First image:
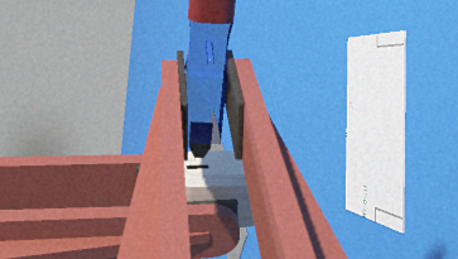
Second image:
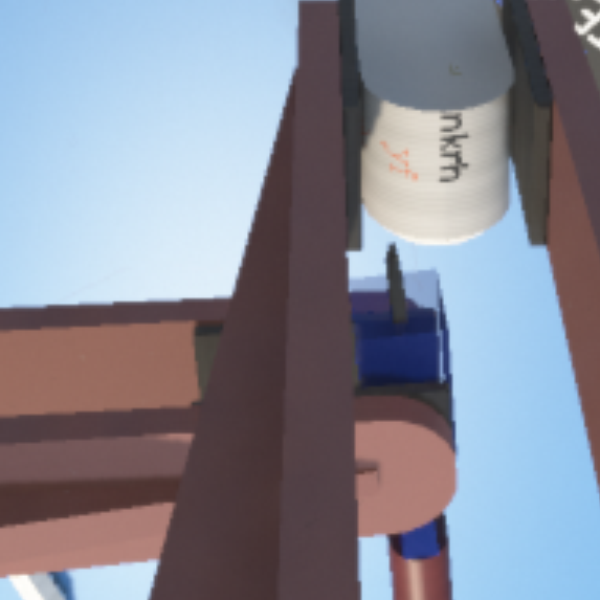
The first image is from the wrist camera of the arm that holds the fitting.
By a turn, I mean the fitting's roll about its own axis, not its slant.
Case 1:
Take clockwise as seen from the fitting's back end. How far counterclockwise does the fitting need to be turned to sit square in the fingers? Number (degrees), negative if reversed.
1.4
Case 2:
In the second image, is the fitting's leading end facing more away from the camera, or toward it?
toward
